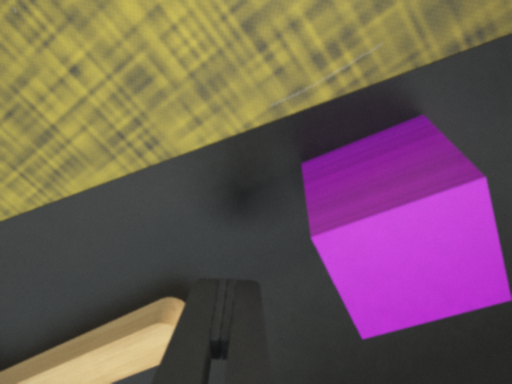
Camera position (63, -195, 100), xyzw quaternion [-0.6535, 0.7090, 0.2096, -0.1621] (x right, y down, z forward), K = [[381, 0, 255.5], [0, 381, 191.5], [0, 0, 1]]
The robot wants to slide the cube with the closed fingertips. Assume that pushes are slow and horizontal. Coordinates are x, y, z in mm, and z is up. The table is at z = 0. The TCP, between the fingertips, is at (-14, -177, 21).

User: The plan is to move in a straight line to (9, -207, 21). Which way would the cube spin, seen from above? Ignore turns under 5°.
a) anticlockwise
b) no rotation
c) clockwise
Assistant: c

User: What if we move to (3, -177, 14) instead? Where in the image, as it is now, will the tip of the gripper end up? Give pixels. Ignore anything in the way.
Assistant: (223, 223)
